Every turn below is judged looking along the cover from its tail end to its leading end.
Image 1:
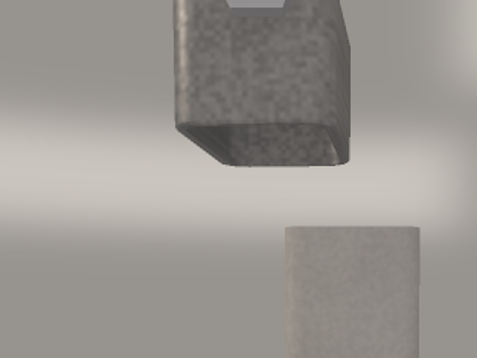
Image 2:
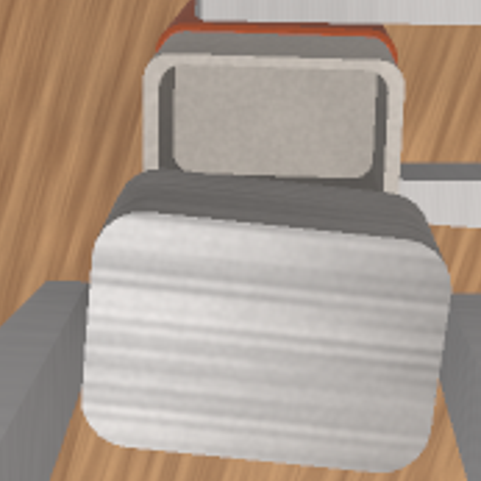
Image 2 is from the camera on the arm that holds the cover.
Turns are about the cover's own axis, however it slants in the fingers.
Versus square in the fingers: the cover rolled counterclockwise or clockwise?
clockwise
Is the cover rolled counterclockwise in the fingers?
no
